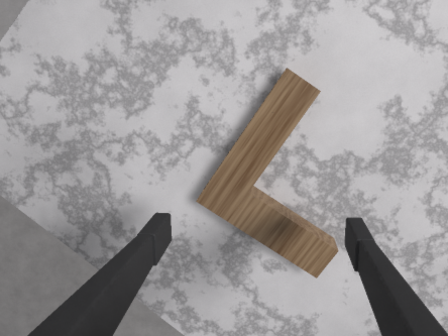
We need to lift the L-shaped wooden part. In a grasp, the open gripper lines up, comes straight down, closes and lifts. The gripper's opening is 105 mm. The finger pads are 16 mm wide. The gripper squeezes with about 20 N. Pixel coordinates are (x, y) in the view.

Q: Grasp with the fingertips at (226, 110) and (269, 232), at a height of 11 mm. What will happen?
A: A finger hits the L-shaped wooden part on the way in.
